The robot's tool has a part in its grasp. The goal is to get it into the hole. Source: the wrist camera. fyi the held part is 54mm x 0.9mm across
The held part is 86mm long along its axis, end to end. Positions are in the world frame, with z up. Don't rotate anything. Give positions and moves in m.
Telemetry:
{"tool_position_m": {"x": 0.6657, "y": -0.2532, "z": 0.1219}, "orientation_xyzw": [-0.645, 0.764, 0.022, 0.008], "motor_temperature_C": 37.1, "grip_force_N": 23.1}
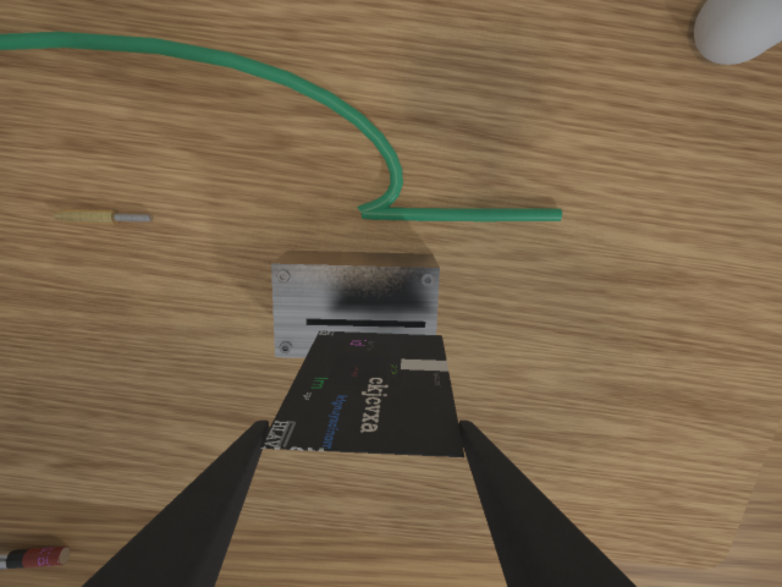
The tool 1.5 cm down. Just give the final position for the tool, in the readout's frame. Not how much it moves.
{"x": 0.6657, "y": -0.2532, "z": 0.1069}
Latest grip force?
23.1 N
